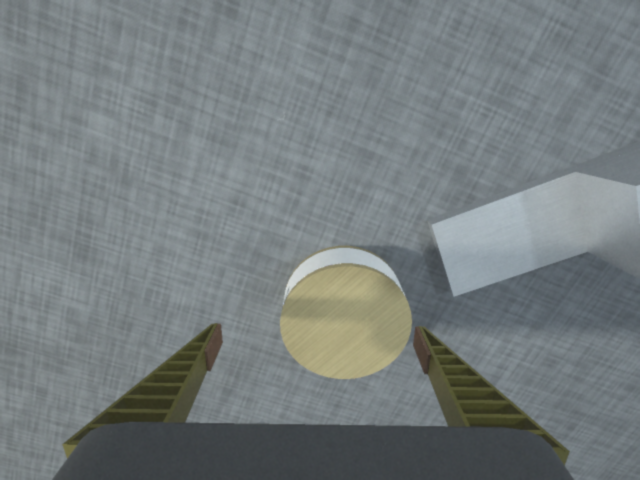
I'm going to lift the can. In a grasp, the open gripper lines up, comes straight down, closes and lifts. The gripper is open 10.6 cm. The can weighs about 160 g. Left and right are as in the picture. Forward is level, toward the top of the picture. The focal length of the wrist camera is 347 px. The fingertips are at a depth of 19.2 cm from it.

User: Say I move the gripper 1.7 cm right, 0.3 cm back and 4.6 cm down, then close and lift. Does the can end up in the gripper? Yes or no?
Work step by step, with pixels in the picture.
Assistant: Open fingertips: (265, 297) and (421, 299)
Their height above the table: 1.8 cm
Way in: clear.
The fingers overlap it by 1.7 cm from their tips.
Width at the pads: 8.3 cm
Once gripped, the pads press on it about 10° from head-on.
Weight: about 160 g
Center of mass: (344, 311), 1.1 cm horizontally from the middle of where it's gripped
The pads can hold that.
Answer: Yes

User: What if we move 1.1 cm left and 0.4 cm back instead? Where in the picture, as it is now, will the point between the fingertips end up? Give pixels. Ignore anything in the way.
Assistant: (298, 340)

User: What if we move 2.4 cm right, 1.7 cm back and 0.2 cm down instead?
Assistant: (360, 357)
